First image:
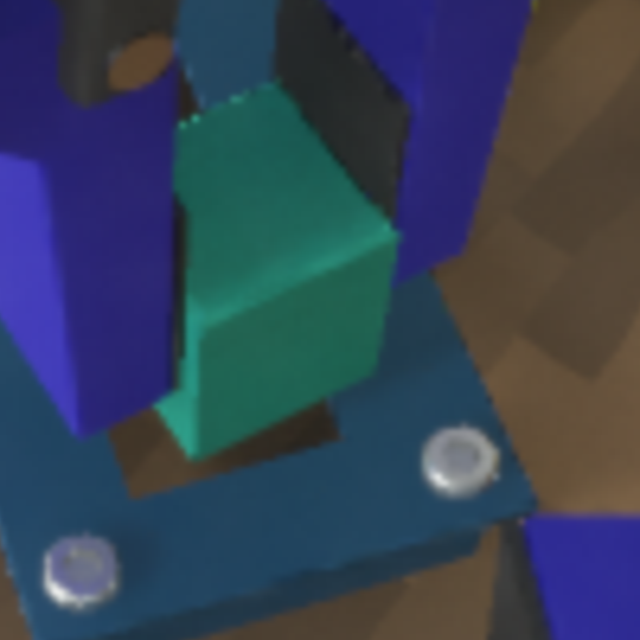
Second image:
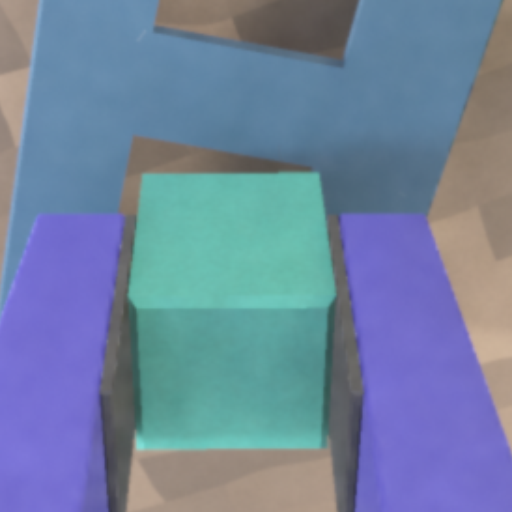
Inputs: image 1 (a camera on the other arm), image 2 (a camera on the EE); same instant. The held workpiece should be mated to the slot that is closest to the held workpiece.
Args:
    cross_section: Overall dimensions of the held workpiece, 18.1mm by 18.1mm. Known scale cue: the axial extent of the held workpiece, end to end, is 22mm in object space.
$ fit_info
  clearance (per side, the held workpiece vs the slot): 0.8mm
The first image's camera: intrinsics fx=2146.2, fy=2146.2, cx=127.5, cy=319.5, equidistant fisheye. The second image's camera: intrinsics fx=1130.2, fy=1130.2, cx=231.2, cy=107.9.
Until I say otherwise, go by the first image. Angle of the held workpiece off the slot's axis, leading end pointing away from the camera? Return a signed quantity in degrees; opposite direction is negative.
-1

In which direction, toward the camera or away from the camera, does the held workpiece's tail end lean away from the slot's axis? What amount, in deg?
away, 1 deg

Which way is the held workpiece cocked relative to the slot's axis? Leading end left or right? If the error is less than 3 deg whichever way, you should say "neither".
neither

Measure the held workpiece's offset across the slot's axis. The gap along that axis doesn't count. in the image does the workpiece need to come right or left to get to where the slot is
left

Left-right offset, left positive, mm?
-2.1 mm

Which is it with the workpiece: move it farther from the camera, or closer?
Move it closer to the camera, 1.6 mm.

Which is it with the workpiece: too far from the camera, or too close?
Too far from the camera, 1.6 mm.

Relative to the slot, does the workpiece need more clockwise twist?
Yes.

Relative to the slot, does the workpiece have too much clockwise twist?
No.

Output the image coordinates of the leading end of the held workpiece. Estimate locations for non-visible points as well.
(230, 343)

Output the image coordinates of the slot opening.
(204, 375)

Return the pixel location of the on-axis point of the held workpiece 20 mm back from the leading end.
(240, 207)

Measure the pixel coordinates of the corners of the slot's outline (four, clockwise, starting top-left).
(64, 314), (271, 258), (348, 437), (131, 500)

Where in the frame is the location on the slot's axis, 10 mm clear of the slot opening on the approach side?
(207, 313)

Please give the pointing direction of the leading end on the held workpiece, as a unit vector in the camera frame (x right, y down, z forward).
[0.00, 0.55, 0.84]

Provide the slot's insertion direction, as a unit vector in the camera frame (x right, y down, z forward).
[0.00, 0.54, 0.84]

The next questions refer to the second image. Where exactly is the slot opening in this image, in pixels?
(207, 226)

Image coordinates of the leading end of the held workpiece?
(230, 241)

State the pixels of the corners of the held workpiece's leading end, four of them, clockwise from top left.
(150, 176), (310, 175), (305, 303), (155, 303)

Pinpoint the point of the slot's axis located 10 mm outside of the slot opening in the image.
(205, 283)

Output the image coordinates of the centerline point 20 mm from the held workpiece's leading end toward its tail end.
(232, 368)

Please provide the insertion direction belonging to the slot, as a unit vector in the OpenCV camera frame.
[0.00, -0.48, 0.88]

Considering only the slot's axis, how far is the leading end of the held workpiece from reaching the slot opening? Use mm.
3.0 mm

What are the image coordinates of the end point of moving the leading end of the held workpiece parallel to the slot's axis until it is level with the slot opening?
(230, 225)

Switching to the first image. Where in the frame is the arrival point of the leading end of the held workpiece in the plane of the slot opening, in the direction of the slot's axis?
(228, 361)

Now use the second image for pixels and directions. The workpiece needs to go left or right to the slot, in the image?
Left

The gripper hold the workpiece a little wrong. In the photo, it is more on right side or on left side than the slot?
Right side
